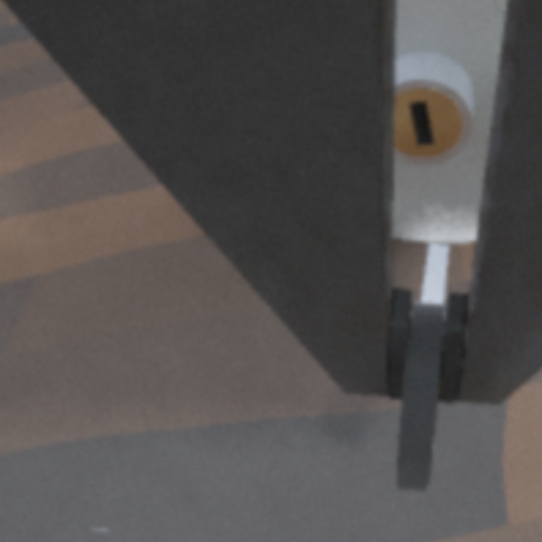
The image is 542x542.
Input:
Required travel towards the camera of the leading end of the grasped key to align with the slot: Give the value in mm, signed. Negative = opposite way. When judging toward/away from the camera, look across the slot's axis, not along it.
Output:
-0.7
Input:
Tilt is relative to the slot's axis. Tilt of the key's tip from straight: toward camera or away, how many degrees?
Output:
Away, 7°
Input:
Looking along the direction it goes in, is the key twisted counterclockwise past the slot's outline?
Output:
No.
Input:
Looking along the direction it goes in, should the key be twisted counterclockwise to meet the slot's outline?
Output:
Yes.
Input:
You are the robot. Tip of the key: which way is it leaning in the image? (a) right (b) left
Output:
a
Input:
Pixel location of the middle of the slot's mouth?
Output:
[421, 123]
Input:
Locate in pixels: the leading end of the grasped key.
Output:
[438, 260]
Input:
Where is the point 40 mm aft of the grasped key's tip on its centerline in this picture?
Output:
[416, 440]
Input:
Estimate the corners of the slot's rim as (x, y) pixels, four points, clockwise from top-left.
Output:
[408, 102], [426, 100], [434, 144], [417, 146]
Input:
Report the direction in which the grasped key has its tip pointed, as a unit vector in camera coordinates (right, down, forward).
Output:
[0.08, -0.67, 0.74]
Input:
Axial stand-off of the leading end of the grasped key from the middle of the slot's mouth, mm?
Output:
41.4 mm
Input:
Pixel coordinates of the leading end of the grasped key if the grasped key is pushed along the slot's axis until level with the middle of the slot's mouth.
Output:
[447, 122]
